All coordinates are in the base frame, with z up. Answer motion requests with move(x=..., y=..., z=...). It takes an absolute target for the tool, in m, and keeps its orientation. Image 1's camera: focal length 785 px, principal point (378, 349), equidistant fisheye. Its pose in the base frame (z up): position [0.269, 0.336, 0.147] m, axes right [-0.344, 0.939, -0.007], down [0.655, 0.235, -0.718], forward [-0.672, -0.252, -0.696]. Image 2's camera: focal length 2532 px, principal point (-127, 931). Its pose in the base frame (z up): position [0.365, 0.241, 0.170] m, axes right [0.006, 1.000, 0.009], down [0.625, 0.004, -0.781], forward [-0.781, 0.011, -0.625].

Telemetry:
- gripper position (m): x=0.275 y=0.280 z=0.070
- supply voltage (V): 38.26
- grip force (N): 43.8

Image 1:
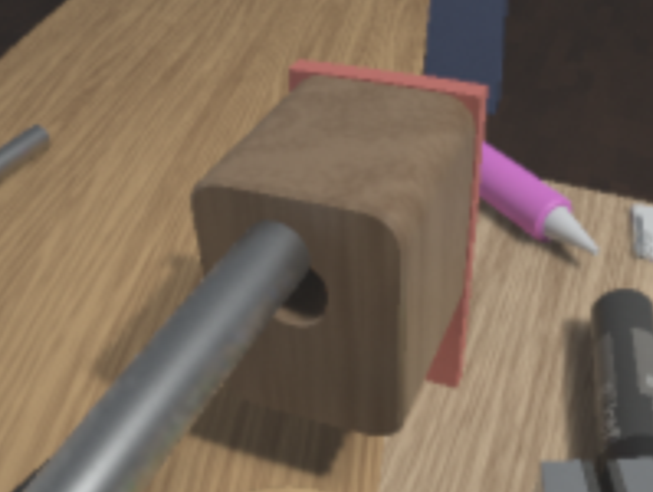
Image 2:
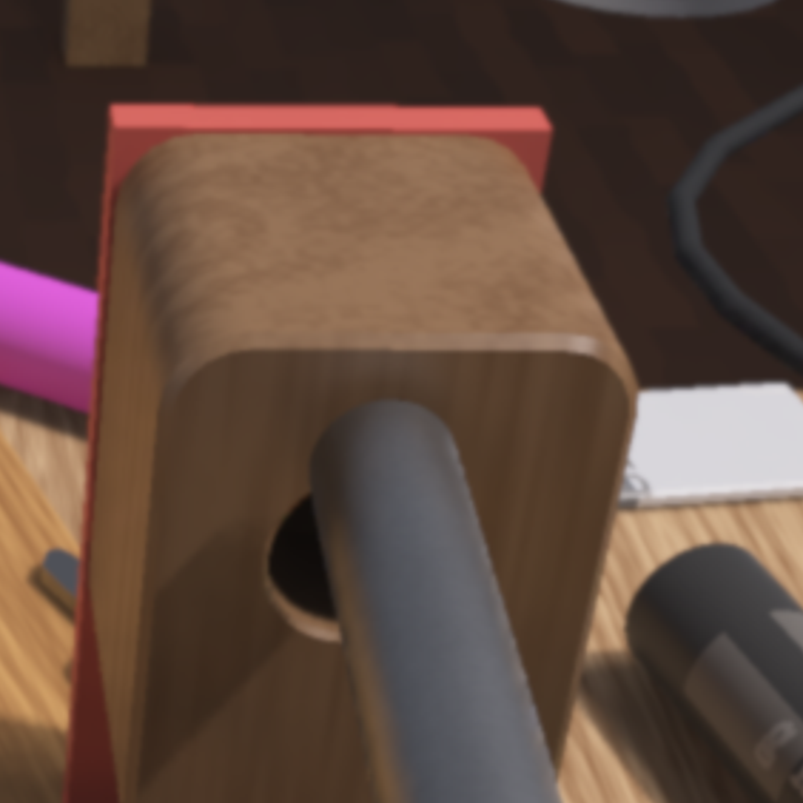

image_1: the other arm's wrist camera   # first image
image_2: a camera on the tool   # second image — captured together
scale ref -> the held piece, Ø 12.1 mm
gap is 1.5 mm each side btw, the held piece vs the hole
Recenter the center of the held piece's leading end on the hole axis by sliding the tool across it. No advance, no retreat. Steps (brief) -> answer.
Now at x=0.275 y=0.280 z=0.070
Move by x=0.000 y=0.000 z=-0.010
x: 0.275 + 0.000 = 0.275
y: 0.280 + 0.000 = 0.280
z: 0.070 - 0.010 = 0.060
Answer: move(x=0.275, y=0.280, z=0.060)
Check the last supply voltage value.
38.26 V
